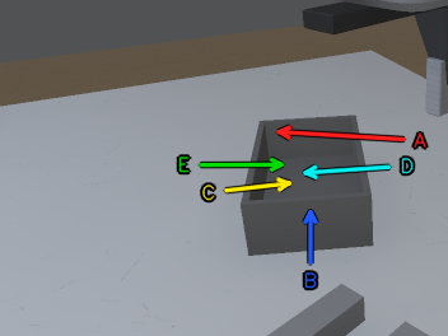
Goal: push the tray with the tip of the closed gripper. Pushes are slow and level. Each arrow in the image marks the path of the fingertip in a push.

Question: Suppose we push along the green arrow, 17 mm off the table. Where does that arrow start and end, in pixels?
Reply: From (201, 164) to (281, 164)

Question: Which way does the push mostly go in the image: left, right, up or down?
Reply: right

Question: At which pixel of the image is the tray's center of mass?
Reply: (310, 181)

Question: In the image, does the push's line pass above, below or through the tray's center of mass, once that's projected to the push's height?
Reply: Above it

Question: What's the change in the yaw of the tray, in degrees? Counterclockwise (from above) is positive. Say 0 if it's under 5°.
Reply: -13
